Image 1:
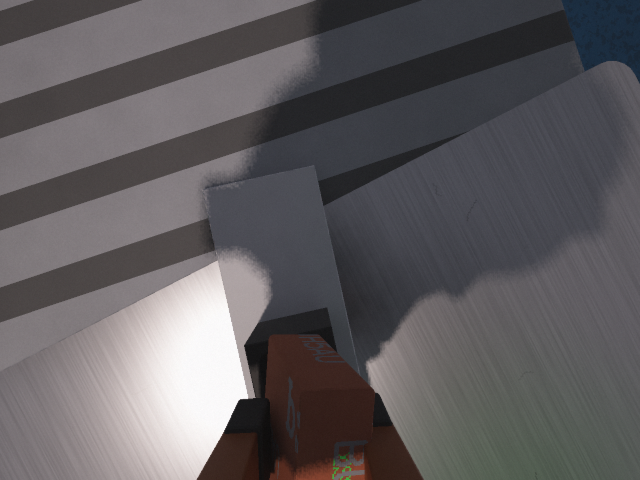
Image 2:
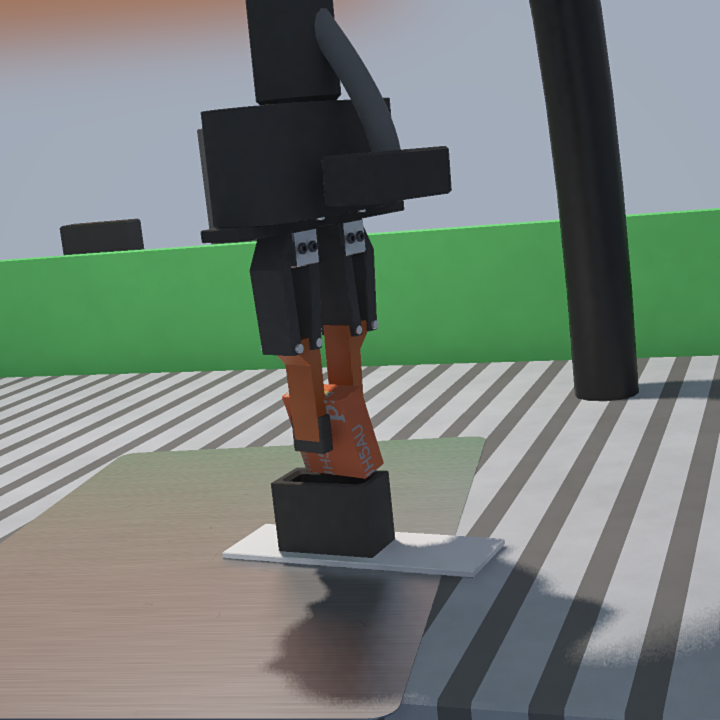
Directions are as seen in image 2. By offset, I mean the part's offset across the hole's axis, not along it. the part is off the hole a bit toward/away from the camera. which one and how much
toward, 1 mm
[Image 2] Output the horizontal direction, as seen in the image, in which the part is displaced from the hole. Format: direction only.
right
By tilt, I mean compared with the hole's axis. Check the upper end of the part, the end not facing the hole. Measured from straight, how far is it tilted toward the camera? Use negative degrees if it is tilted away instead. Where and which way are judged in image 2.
9°
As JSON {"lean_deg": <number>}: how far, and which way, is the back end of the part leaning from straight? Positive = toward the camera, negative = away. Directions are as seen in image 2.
{"lean_deg": 9}
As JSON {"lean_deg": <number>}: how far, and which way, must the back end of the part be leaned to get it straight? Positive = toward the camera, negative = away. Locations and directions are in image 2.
{"lean_deg": -9}
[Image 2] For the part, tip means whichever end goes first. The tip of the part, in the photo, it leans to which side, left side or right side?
right
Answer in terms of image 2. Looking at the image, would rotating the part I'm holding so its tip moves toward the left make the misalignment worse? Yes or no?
No
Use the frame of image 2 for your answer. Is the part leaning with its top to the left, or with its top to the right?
Top to the left
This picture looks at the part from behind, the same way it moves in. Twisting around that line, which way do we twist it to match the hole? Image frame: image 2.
Counterclockwise.
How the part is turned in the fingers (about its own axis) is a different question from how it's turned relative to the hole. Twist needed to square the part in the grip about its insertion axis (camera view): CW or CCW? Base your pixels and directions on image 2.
CCW
